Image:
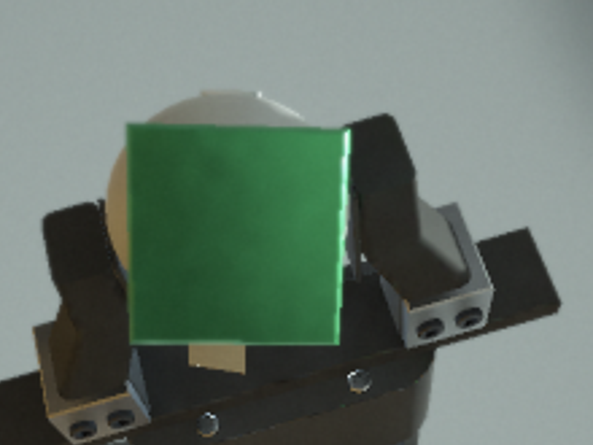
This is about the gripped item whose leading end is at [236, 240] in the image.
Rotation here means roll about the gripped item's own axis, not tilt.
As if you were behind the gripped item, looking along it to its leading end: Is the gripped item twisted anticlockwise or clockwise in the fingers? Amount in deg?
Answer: 17.3° anticlockwise
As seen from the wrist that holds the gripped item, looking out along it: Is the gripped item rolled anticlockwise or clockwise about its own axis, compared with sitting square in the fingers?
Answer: Anticlockwise
